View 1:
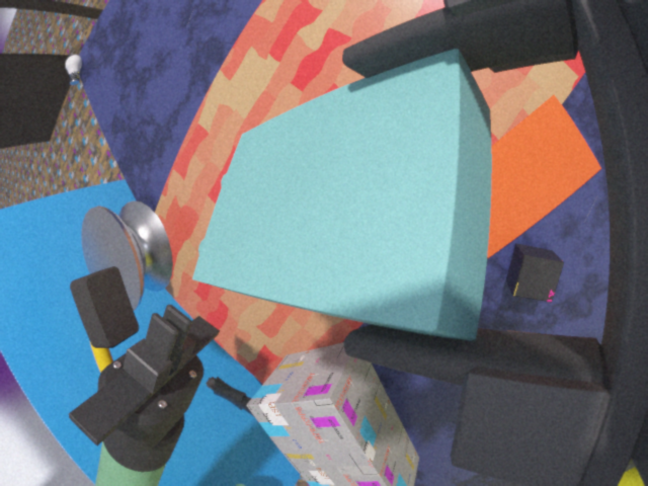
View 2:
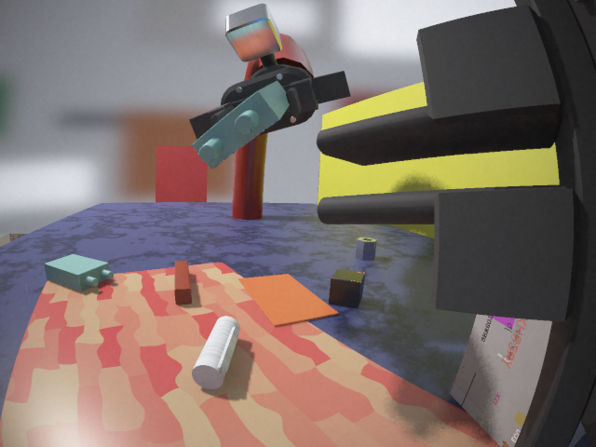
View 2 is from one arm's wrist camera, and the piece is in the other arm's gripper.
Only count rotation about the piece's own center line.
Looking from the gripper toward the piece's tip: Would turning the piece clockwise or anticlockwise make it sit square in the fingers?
anticlockwise
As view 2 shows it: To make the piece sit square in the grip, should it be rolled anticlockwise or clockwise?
clockwise
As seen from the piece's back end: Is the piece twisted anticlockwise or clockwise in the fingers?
clockwise
